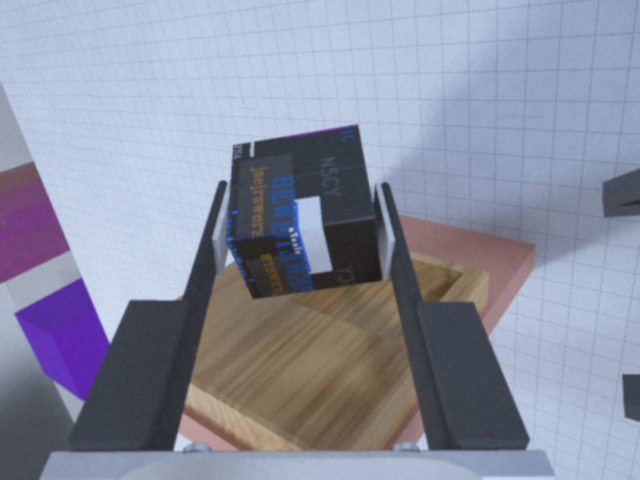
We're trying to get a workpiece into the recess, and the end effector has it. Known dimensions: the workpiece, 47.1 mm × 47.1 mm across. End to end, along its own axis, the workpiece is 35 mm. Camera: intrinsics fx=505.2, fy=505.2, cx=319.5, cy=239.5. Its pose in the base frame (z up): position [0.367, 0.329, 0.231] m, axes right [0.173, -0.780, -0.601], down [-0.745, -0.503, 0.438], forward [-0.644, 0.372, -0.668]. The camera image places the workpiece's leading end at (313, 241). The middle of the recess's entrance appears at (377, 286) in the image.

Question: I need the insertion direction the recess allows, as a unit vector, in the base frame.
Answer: [-0.94, -0.34, 0.00]
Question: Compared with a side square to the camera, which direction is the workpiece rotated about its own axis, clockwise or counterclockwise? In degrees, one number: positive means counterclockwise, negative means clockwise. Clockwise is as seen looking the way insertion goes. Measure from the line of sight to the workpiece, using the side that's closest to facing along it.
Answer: -8
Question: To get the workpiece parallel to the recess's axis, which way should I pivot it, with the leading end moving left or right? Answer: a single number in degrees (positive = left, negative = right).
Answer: 4
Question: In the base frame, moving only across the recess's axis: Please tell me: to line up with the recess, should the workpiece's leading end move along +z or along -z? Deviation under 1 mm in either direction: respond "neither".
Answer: -z
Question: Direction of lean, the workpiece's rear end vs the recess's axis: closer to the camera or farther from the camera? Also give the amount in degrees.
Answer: 21° closer
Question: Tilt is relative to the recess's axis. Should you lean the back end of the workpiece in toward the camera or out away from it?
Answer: away
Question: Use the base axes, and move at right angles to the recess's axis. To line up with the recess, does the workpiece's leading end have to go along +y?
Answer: no
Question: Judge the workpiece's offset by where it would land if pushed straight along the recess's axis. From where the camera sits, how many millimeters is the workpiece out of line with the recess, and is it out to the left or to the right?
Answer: 23.7 mm, to the left
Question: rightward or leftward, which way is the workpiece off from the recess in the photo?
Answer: leftward
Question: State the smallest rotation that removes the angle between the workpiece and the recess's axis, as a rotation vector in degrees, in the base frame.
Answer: [-6, 18, 9]
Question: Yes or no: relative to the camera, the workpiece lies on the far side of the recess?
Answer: Yes
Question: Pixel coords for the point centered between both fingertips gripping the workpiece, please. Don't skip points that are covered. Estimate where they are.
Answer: (304, 199)
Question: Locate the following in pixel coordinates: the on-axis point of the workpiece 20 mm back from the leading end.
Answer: (304, 206)
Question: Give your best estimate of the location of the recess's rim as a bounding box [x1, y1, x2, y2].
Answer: [289, 244, 463, 344]
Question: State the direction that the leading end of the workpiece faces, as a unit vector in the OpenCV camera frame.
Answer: [0.16, 0.64, 0.76]
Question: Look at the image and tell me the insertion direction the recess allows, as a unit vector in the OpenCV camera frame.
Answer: [0.10, 0.87, 0.48]
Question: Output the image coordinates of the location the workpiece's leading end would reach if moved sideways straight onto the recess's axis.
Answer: (375, 240)
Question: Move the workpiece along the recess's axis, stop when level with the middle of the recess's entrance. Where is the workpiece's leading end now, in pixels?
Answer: (319, 287)
